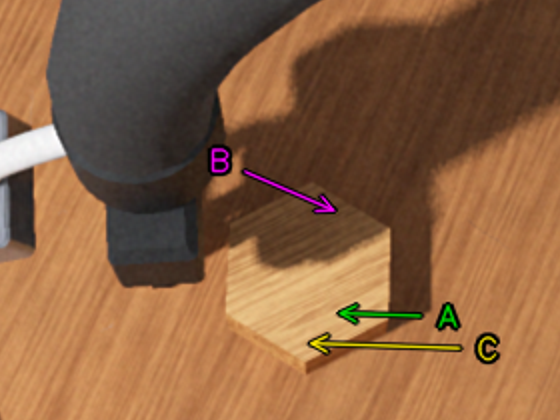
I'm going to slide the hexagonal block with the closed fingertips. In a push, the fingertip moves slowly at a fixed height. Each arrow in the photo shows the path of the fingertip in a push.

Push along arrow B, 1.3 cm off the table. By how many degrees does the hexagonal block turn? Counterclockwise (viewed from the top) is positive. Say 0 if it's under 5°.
-27
